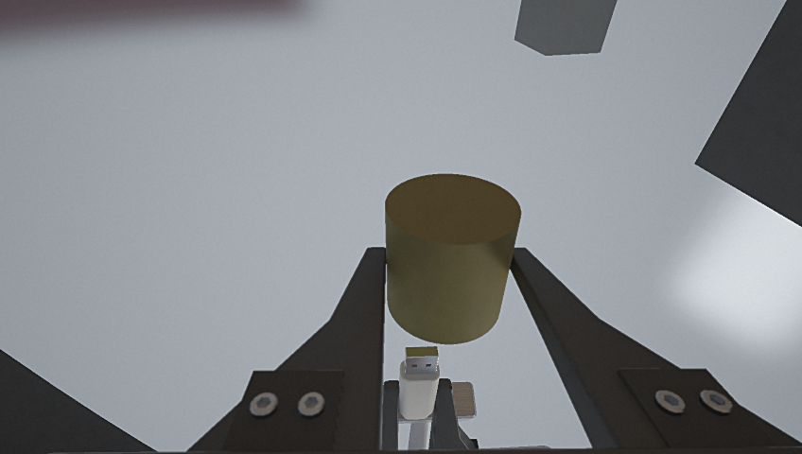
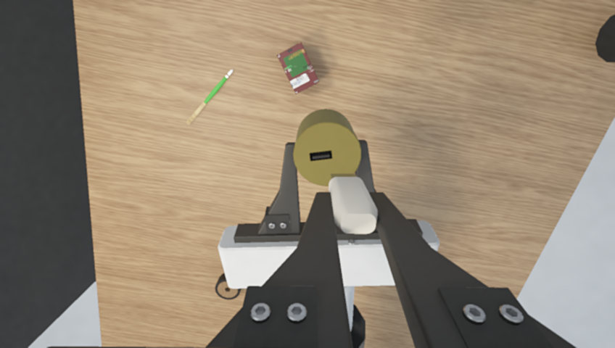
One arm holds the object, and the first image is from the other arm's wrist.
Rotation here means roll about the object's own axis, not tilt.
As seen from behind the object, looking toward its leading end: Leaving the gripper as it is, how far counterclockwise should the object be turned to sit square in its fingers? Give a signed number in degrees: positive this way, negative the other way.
0
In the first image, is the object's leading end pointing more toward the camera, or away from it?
Toward
